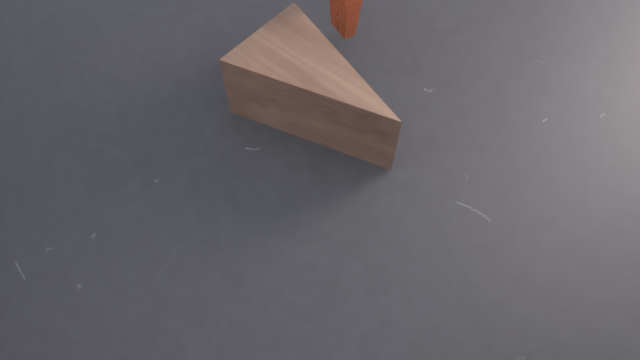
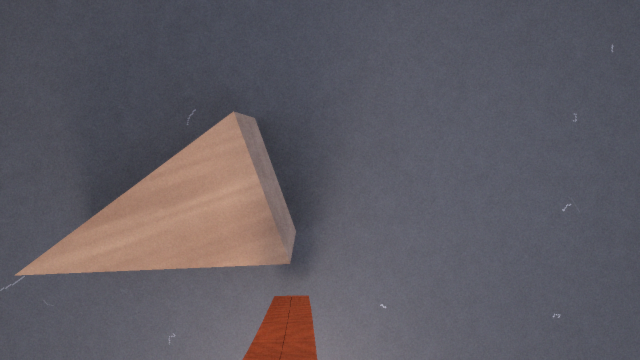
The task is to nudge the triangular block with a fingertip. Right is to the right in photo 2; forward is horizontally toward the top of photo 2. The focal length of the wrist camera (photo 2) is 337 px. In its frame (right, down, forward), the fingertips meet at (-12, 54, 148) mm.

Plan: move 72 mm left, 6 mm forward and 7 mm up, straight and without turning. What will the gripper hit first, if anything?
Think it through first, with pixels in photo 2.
Path of the gripper's tip: (291, 301) to (115, 298)
Height above the table: 7 mm to 14 mm
Nothing is in the way.
Answer: Nothing
